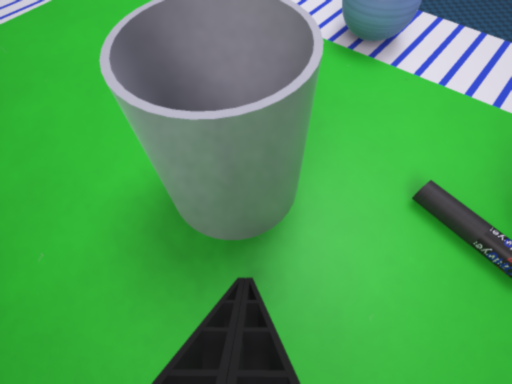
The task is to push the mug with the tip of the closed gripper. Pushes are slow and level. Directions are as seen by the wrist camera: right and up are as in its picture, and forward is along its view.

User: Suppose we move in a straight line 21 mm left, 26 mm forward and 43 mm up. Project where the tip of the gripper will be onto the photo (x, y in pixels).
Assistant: (213, 207)

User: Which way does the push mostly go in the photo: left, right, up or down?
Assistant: up

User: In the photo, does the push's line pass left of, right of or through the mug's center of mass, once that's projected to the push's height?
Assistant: Left of it

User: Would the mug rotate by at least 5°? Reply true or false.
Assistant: true
